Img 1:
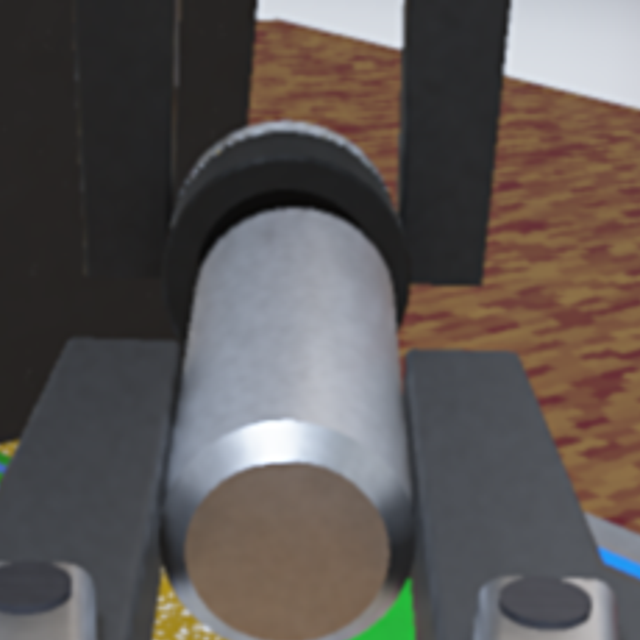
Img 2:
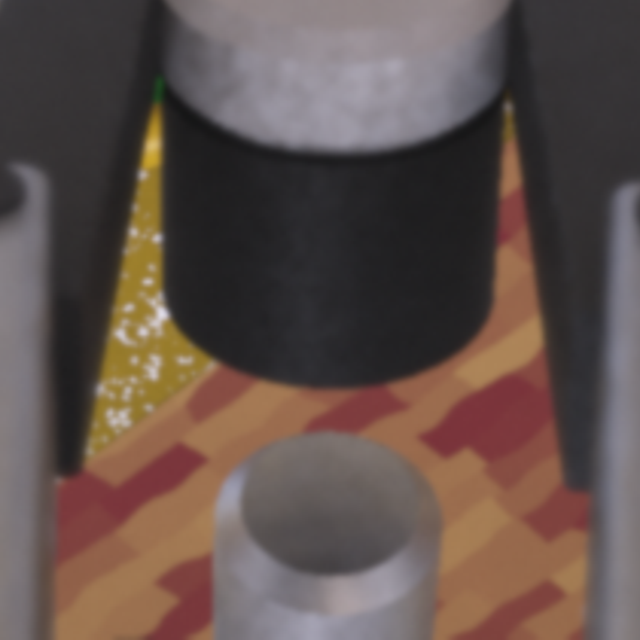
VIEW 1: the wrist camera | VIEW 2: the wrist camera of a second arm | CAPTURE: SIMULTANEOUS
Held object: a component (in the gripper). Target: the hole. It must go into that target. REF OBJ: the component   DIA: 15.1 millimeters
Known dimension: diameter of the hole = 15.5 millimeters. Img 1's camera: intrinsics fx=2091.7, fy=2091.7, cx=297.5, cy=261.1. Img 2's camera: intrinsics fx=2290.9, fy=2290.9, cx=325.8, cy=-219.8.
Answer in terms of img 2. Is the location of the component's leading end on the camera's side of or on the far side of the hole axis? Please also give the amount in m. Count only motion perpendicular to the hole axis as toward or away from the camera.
0.0019 m to the camera's side

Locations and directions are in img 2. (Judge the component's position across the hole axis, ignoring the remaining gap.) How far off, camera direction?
1.9 mm too close to the camera.

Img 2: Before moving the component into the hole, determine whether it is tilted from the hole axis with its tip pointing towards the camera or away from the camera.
Towards
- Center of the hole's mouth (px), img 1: (286, 279)
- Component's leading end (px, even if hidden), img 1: (294, 295)
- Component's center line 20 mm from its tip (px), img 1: (291, 397)
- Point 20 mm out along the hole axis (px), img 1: (287, 332)
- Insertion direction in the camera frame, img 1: [-0.01, -0.19, 0.98]
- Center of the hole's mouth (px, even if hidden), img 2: (327, 287)
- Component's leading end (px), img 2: (329, 502)
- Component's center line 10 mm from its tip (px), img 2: (324, 603)
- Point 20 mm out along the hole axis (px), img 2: (321, 534)
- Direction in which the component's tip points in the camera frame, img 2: [0.04, -0.85, -0.53]
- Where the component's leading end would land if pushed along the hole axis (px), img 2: (335, 306)
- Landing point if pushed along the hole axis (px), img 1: (292, 257)

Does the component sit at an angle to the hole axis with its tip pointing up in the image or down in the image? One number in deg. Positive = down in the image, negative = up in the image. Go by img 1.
-8
